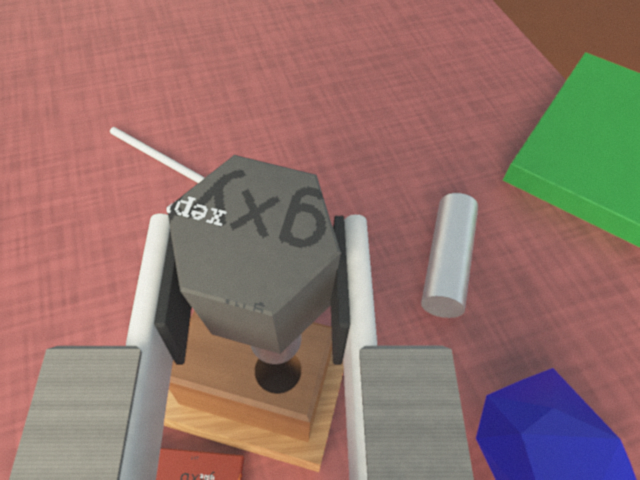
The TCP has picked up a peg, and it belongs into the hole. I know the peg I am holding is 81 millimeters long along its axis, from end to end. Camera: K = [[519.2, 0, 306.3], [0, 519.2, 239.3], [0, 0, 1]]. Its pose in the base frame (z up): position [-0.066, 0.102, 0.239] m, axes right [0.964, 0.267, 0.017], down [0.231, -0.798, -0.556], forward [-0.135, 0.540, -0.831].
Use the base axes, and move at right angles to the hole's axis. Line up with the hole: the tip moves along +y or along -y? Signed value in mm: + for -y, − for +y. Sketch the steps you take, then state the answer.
Move right ≈ -0.1 mm, along [0.93, 0.37, 0.00]
Move farther from the camera ≈ 0.3 mm, along [-0.37, 0.93, 0.00]
y: -0.1 × 0.37 + 0.3 × 0.93 = 0.2 mm
Answer: -0.2
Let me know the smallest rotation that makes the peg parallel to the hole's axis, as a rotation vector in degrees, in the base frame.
[-10, -2, 0]
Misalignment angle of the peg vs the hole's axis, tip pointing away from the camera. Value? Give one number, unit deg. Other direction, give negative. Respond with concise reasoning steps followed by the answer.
If it were straight, the peg would be seen about 23° from end-on
It's seen about 13° from end-on
Its tail end leans 23 - 13 = 10° closer to the camera, so its tip points farther from the camera
Answer: +10
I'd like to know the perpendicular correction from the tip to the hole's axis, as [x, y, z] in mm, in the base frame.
[-0.2, 0.2, 0.0]
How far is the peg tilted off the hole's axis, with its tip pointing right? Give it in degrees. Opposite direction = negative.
+2
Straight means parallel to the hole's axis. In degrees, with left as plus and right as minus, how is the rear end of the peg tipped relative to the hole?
+2°
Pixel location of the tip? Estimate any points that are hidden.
(275,338)
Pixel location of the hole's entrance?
(278,370)
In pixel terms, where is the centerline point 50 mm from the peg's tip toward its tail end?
(264,287)
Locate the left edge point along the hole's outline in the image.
(254,372)
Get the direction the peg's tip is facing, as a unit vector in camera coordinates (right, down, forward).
[-0.01, 0.40, 0.92]
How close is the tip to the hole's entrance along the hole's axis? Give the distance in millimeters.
28.3 mm
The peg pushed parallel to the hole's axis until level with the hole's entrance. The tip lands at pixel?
(278,371)
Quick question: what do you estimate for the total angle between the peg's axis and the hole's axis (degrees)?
10°
